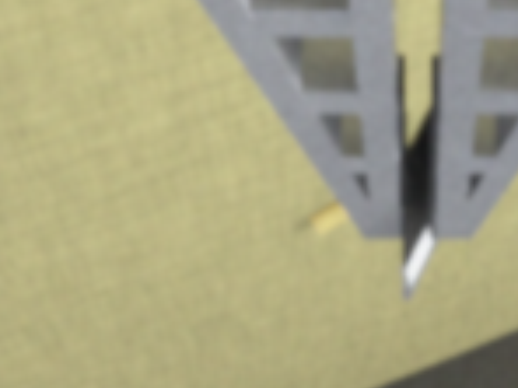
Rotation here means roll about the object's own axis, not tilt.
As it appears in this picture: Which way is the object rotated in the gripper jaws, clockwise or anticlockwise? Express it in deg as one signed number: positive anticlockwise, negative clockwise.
-23

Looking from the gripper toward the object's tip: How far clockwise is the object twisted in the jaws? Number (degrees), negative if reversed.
23

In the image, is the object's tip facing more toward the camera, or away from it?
away

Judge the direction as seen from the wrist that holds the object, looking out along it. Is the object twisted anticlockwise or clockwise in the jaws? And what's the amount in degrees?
23° clockwise

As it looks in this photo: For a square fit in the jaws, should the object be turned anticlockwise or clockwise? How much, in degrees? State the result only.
23° anticlockwise
